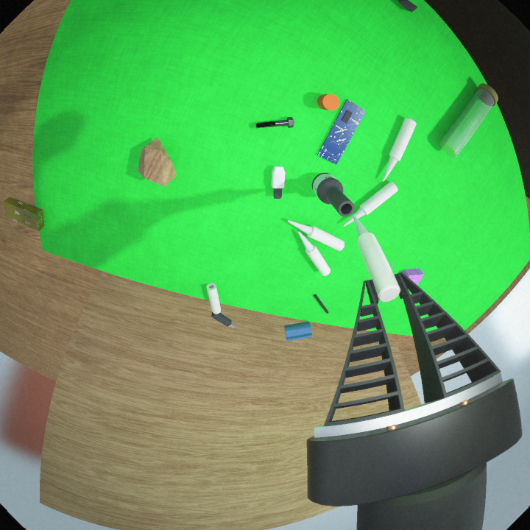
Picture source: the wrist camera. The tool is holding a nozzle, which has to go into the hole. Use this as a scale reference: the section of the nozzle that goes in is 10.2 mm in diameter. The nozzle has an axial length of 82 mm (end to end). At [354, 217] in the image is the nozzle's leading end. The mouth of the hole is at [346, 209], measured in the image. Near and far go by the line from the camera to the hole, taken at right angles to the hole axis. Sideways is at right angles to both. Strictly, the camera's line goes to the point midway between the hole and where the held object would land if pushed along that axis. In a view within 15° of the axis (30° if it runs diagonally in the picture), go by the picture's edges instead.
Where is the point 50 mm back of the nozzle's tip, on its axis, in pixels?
[373, 257]

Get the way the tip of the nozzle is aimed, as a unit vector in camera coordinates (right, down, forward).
[0.04, -0.70, 0.71]

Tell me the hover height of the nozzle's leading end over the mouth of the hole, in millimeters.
11.5 mm

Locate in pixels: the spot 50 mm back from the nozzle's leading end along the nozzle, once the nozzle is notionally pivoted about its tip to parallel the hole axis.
[384, 254]

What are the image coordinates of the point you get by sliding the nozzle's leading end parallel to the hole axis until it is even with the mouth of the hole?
[348, 210]

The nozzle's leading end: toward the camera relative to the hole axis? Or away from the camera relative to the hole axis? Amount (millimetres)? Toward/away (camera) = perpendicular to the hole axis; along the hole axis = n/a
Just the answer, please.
away, 3.3 mm

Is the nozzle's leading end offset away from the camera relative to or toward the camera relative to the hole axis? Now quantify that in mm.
away, 3.3 mm

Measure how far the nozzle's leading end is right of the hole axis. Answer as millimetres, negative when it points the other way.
0.6

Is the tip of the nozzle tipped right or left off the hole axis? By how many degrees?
right, 8.0 degrees

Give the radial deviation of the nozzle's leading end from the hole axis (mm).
3.3 mm
